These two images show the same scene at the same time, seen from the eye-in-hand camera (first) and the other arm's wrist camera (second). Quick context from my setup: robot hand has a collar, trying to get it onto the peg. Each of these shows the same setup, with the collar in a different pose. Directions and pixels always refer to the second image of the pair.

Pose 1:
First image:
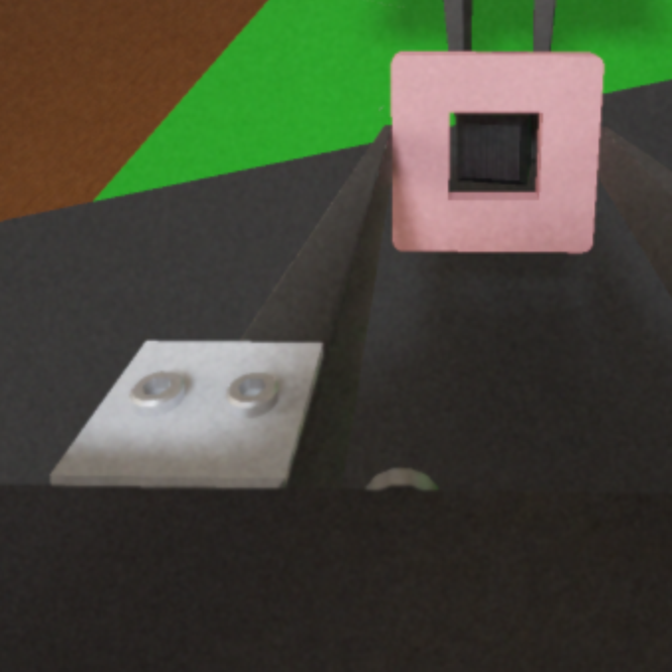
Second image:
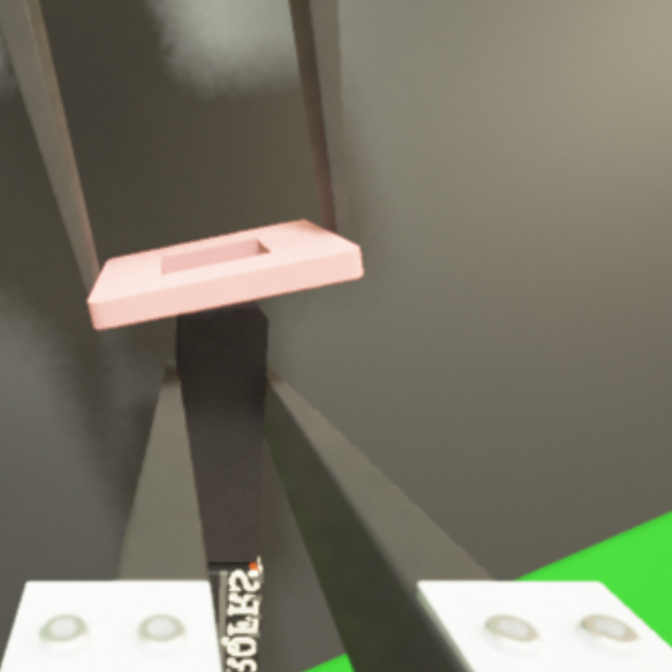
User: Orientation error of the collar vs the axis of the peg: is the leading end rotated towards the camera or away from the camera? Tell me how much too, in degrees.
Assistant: Away, 1.7°
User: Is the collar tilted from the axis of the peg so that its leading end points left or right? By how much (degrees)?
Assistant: Right, 11.7°
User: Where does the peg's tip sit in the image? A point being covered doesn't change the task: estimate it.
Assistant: [220, 301]
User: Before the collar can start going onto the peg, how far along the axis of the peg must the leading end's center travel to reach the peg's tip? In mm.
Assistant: 5.5 mm

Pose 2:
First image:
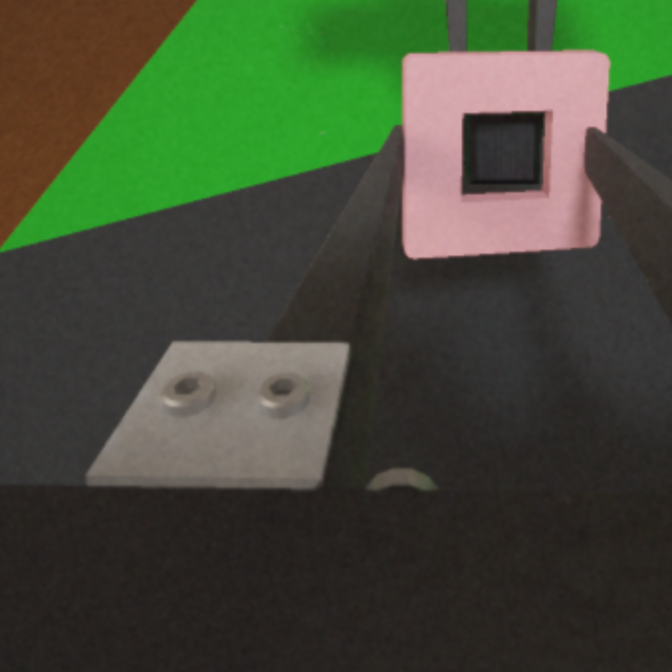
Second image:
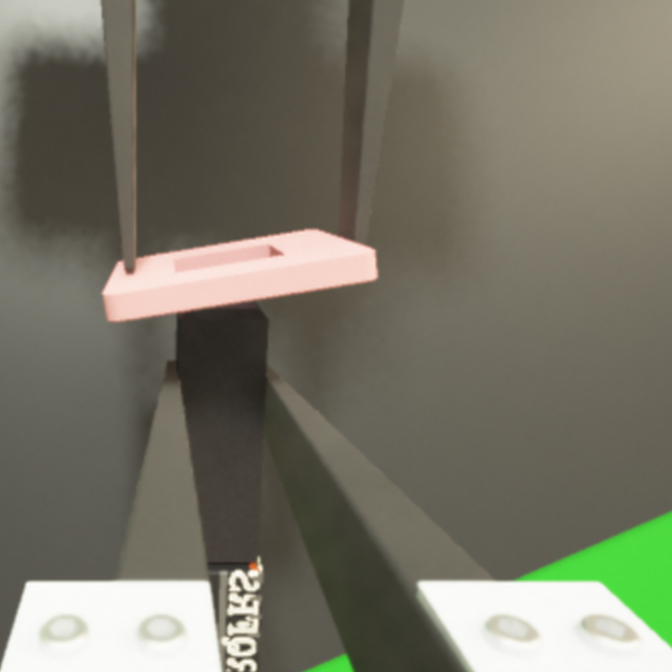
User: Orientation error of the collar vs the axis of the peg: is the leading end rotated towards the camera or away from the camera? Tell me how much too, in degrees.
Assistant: Towards, 0.6°
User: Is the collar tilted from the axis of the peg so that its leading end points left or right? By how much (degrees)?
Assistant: Right, 9.6°
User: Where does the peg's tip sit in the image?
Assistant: [220, 301]
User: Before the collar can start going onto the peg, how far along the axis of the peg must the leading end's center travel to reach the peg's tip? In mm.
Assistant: 4.9 mm
